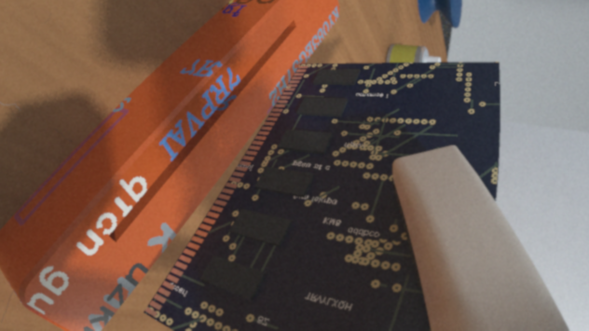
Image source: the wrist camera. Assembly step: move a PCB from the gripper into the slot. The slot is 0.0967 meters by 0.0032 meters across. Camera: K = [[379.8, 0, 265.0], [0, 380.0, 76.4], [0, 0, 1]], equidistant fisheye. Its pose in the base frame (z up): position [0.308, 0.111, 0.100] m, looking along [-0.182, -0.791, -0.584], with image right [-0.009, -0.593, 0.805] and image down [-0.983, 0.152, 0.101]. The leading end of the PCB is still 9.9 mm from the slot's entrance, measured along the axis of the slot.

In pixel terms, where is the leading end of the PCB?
[237, 168]
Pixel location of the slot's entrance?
[220, 111]
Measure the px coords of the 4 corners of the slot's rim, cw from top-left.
[292, 20], [295, 28], [118, 239], [111, 233]
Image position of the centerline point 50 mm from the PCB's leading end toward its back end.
[415, 193]
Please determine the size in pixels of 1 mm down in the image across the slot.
3.4
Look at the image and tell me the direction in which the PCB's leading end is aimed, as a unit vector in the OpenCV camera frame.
[-0.83, 0.00, 0.55]
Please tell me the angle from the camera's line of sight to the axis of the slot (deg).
48.3°
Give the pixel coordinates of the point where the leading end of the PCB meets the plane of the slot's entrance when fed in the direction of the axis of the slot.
[212, 160]
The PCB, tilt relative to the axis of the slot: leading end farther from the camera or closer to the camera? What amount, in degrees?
Closer, 0.5°
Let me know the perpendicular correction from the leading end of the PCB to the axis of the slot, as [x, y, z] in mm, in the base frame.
[14.4, -4.3, 0.0]
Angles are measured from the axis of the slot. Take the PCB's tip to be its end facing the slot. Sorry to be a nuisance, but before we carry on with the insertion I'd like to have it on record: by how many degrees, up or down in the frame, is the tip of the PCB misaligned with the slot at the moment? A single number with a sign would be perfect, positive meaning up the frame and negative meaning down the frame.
-6.1°
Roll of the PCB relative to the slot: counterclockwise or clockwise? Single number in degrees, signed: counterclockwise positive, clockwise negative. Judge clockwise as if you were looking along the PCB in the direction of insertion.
0.0
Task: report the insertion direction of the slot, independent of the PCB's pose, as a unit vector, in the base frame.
[0.00, 0.00, -1.00]
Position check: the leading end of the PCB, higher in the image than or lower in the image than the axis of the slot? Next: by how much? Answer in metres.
Lower, 0.0148 m
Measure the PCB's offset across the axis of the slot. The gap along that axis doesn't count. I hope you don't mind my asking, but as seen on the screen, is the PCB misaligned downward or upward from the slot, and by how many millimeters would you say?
Downward, 14.8 mm
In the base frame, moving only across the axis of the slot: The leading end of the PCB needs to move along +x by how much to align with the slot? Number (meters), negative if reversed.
0.0144
